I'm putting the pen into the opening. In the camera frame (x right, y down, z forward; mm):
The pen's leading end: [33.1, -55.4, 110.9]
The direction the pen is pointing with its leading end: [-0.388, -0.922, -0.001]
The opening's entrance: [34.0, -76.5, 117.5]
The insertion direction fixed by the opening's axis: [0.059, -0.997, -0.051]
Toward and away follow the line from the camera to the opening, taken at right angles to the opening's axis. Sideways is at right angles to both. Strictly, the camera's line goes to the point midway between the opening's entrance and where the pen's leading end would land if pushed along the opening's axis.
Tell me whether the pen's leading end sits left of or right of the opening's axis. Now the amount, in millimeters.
2 mm right

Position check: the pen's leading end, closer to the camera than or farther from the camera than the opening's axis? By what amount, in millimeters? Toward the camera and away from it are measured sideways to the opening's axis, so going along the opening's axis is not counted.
7 mm closer

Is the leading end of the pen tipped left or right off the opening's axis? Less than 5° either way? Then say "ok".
left
